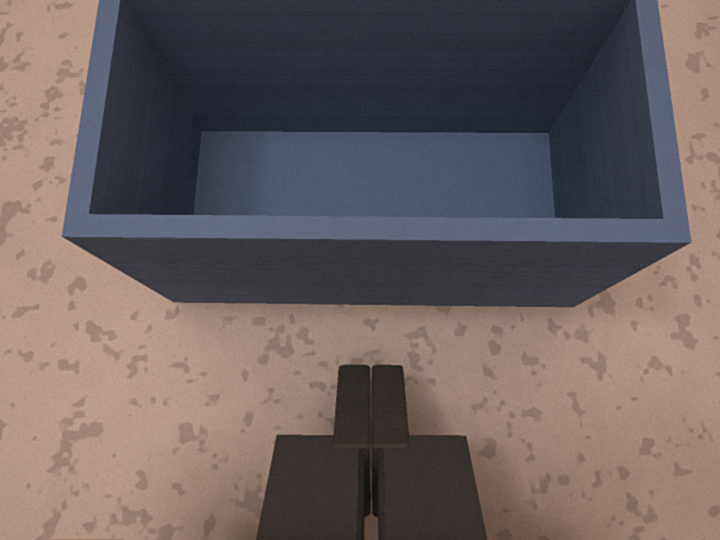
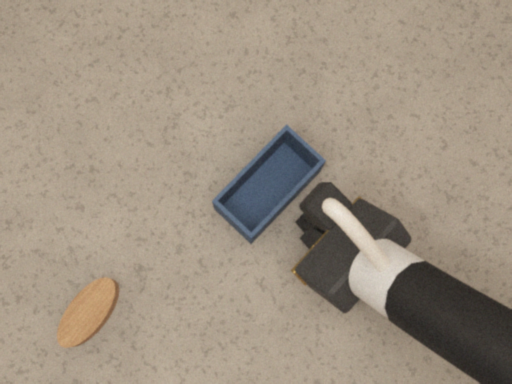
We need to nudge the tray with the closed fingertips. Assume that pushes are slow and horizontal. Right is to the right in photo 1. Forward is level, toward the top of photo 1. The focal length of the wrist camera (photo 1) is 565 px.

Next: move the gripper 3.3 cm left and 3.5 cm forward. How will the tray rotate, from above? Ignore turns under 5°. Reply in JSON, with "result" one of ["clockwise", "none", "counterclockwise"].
{"result": "clockwise"}
